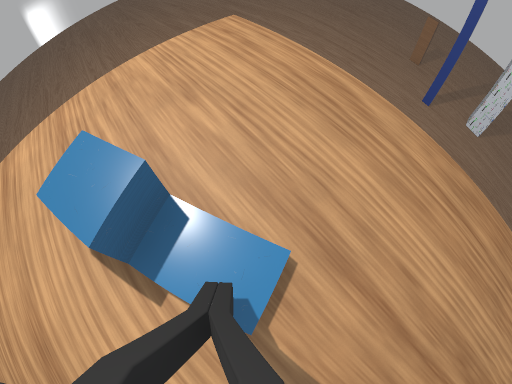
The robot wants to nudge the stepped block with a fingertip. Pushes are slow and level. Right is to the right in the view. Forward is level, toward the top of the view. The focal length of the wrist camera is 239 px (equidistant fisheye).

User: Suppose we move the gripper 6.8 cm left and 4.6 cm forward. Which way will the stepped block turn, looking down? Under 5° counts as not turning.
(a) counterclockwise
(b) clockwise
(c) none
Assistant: c

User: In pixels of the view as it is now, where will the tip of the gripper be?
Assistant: (119, 209)
